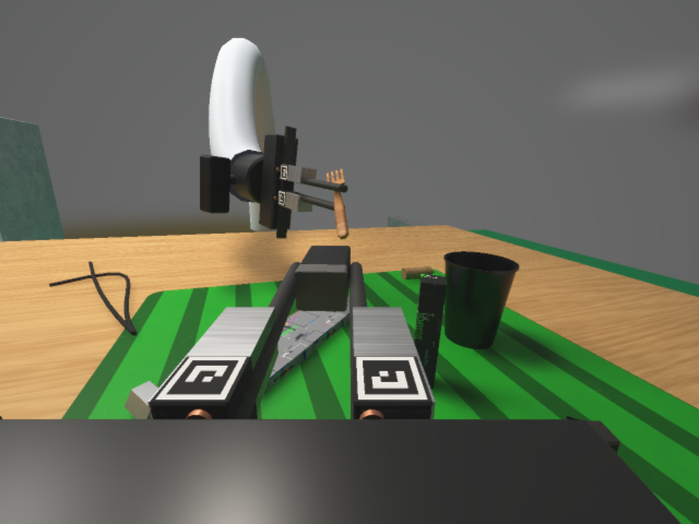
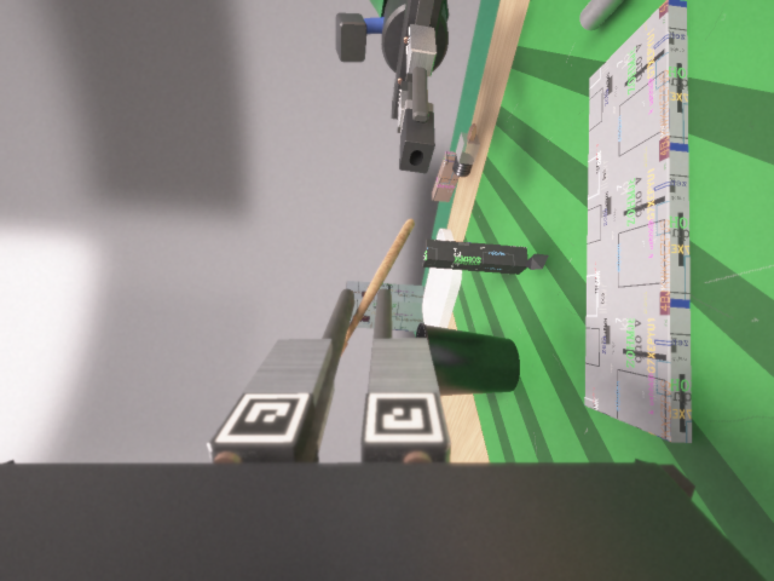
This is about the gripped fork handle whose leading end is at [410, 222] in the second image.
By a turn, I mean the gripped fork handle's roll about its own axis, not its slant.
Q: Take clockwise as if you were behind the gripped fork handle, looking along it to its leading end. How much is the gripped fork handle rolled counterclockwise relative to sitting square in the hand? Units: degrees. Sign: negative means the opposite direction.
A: -27
